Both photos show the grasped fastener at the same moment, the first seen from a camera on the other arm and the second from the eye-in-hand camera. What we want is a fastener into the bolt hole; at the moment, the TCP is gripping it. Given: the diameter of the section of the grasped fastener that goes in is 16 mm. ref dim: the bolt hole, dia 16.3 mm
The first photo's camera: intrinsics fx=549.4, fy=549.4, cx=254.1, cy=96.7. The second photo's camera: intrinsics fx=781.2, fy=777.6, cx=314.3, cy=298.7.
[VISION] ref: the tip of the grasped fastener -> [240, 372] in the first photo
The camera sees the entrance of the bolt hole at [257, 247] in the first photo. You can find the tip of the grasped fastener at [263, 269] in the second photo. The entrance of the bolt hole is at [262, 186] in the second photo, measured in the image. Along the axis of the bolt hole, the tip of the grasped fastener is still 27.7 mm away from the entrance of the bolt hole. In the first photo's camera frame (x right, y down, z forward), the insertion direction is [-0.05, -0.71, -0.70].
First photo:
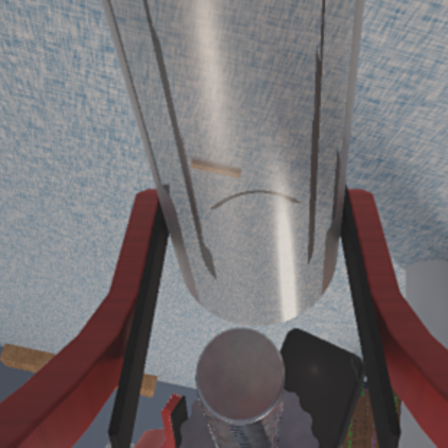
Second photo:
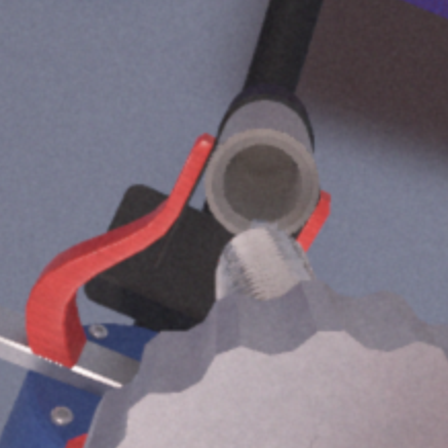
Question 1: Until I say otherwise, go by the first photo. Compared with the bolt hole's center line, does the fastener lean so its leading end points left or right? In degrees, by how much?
2 degrees right
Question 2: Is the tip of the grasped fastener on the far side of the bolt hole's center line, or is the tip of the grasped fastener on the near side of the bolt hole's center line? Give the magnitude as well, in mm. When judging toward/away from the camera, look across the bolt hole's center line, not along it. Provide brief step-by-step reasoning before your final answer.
The first photo: leading end at [240, 372], bolt hole at [257, 247]
The second photo: leading end at [263, 269], bolt hole at [262, 186]
Let g be the gap along the axis, d the offset away from the first photo's camera, and s the offset to the right in the first photo
s ≈ -5.4 mm
In the first photo it looks 20.3 mm out along the axis: 0.51 g - 0.86 d - 0.05 s = 20.3
In the second photo it looks 1.2 mm across the axis (right is positive): 0.5 d - 0.87 s = 1.2
Solving: g = 27.5 mm, d = -7.0 mm
Final answer: 7.0 mm to the near side
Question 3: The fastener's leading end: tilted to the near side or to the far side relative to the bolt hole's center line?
Near side
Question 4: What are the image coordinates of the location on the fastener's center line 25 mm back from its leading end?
[243, 407]
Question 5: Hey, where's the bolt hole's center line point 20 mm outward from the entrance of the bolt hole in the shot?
[263, 308]
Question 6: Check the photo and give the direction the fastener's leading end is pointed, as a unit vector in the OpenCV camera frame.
[-0.01, -0.66, -0.75]
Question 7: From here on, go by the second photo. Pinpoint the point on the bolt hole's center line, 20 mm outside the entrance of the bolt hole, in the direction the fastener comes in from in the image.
[260, 209]
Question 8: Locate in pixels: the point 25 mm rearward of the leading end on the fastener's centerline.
[272, 317]
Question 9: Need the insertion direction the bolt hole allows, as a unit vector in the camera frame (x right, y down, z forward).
[-0.05, -0.35, 0.94]
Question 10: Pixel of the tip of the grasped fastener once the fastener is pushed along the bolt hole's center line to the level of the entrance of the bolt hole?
[265, 228]
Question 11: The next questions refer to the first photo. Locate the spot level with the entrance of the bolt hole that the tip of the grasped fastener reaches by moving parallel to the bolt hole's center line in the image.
[226, 297]
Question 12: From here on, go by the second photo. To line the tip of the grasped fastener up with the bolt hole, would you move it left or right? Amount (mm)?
0.4 mm left
